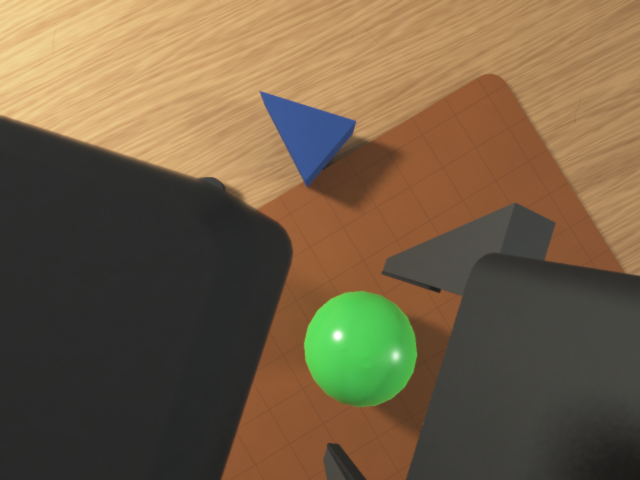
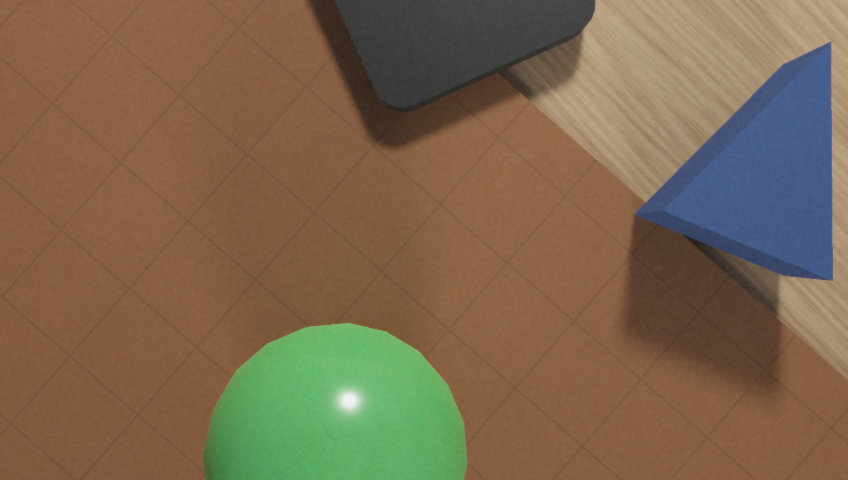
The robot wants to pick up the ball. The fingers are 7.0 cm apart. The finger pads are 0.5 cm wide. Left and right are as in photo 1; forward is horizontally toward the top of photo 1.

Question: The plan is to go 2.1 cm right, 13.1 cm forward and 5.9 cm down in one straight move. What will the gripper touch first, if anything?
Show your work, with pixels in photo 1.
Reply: Path of the gripper's tip: (359, 358) to (384, 96)
Height above the table: 10.2 cm to 4.3 cm
Nothing is in the way.
Answer: Nothing
